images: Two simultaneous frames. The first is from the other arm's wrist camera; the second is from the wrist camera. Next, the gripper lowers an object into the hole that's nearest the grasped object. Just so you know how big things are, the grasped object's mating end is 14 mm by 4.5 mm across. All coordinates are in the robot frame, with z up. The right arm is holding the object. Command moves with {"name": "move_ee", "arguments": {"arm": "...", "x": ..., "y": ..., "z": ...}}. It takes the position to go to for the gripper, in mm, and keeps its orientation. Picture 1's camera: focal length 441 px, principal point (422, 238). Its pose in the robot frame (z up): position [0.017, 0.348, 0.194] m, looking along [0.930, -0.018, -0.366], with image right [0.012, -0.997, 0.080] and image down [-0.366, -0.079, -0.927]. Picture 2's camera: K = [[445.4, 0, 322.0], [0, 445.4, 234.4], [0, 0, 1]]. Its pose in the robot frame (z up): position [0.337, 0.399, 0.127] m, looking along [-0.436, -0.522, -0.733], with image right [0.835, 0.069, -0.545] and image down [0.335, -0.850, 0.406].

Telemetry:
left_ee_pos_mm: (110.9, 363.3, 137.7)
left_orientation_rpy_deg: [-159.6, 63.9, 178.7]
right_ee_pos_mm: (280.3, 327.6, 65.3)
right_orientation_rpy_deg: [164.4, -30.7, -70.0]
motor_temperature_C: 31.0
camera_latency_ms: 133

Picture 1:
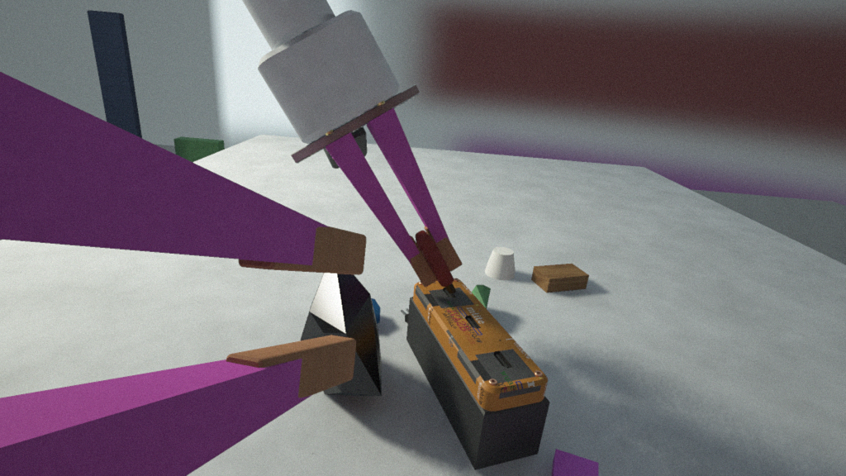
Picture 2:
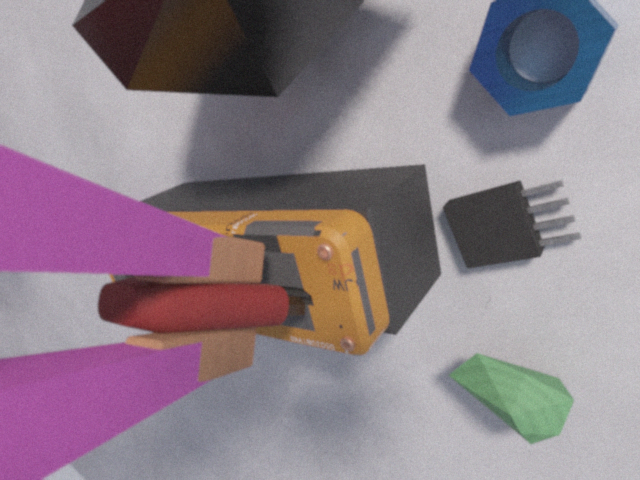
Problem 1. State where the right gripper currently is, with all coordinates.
(280.3, 327.6, 65.3)
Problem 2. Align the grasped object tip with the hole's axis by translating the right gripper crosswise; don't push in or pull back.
{"name": "move_ee", "arguments": {"arm": "right", "x": 279.8, "y": 328.2, "z": 65.3}}
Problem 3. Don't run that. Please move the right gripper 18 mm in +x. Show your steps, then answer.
Now at (280.3, 327.6, 65.3)
Move by (18.0, 0.0, 0.0)
x: 280.3 + 18.0 = 298.3
y: 327.6 + 0.0 = 327.6
z: 65.3 + 0.0 = 65.3
So: {"name": "move_ee", "arguments": {"arm": "right", "x": 298.3, "y": 327.6, "z": 65.3}}
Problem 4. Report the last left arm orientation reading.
[-159.6, 63.9, 178.7]
